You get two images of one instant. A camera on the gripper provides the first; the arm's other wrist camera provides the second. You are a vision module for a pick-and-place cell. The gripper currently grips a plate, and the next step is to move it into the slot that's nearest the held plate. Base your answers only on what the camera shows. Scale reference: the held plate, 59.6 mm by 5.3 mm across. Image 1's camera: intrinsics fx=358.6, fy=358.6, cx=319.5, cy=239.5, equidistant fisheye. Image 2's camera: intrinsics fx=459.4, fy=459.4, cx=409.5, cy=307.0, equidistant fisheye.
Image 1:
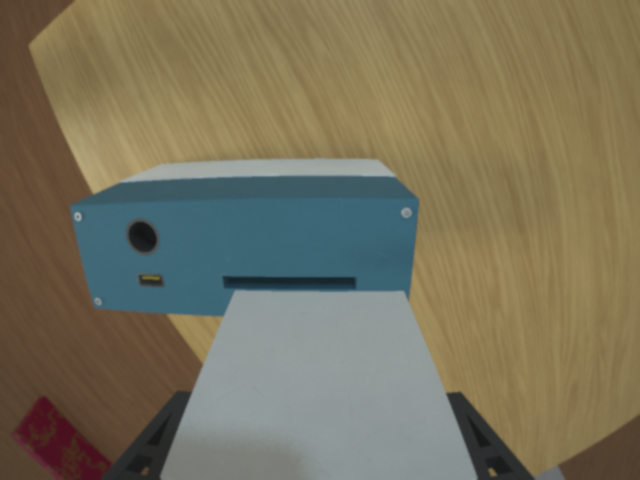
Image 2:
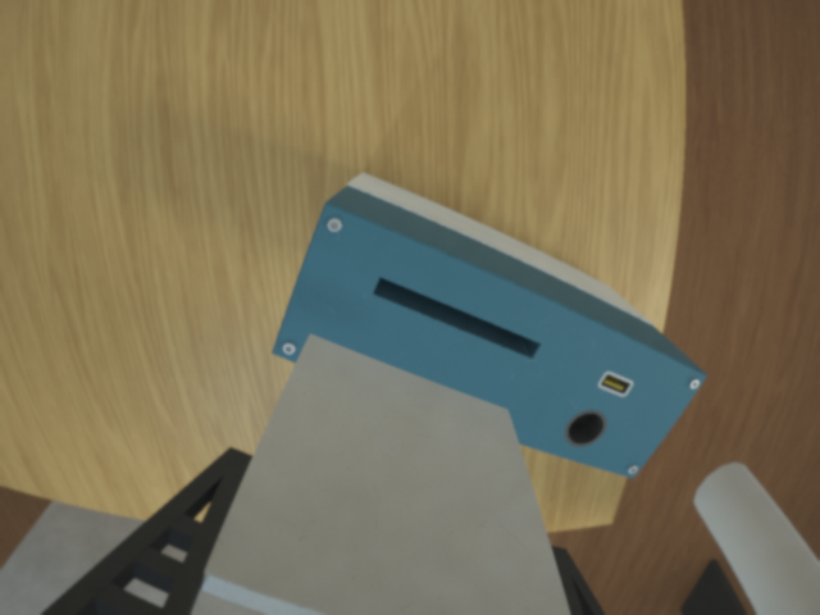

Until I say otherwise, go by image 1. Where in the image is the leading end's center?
[319, 298]

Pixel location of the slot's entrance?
[289, 283]

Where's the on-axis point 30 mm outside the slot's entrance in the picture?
[282, 320]

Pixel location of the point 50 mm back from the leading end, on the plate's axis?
[319, 402]

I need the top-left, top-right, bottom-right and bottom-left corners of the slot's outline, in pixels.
[222, 276], [357, 277], [356, 289], [224, 288]

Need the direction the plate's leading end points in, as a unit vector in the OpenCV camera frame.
[0.00, -0.35, 0.94]

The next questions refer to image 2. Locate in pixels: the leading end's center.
[409, 381]

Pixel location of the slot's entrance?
[460, 320]

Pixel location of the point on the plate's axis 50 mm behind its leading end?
[408, 517]

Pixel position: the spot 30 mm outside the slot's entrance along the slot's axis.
[470, 361]

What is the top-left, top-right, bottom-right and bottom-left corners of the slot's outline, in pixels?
[379, 277], [540, 344], [532, 358], [372, 294]

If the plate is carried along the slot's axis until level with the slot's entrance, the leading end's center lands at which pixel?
[409, 333]

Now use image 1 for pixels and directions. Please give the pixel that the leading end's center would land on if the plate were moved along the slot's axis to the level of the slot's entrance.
[319, 260]

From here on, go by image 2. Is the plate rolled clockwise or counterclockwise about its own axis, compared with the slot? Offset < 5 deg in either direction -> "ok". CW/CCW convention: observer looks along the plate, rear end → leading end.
ok

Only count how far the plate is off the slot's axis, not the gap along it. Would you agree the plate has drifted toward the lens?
No
